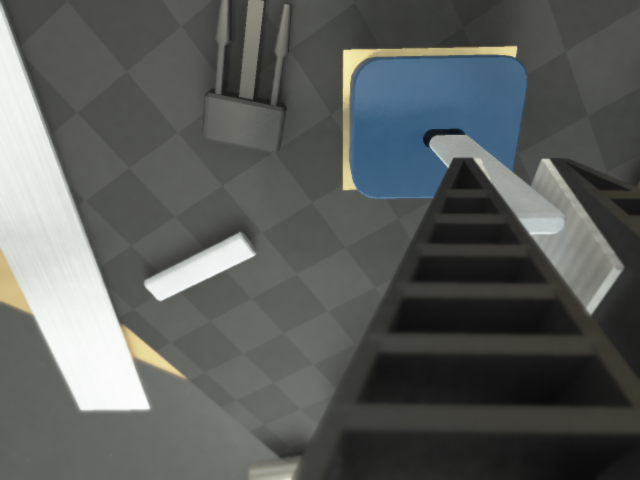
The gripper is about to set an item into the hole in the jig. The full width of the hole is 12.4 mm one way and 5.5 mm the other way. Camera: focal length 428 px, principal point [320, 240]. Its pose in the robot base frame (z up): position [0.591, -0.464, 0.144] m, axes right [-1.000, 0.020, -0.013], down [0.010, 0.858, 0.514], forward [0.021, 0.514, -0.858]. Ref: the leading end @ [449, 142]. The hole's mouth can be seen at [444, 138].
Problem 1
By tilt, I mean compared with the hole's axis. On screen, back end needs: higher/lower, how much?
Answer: Higher, 6°
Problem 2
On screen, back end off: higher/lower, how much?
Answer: Lower, 6°
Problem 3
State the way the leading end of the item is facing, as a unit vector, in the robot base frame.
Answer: [0.06, 0.03, -1.00]
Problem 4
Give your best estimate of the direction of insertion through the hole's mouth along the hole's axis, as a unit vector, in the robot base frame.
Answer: [0.00, 0.13, -0.99]
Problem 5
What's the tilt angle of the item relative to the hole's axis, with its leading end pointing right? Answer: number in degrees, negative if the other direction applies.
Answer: -3
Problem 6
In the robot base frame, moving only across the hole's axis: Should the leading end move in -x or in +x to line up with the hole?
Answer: -x
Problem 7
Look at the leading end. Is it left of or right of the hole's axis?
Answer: Left
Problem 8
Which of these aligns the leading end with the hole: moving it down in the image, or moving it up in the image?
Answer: Down
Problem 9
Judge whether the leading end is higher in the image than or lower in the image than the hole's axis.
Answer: Higher
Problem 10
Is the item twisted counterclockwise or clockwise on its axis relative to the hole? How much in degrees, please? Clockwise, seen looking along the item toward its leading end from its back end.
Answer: Clockwise, 1°
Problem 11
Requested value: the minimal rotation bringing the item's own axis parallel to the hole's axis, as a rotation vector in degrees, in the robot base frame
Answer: [6, 3, 0]
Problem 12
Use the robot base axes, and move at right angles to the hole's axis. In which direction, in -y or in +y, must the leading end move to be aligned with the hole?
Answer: +y
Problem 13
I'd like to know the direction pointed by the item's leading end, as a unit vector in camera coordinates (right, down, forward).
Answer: [-0.04, -0.49, 0.87]
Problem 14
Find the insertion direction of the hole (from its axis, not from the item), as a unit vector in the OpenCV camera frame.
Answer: [0.01, -0.40, 0.92]
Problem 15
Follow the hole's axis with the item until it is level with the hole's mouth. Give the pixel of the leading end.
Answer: [439, 134]
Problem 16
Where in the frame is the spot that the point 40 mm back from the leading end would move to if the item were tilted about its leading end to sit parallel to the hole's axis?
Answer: [506, 183]
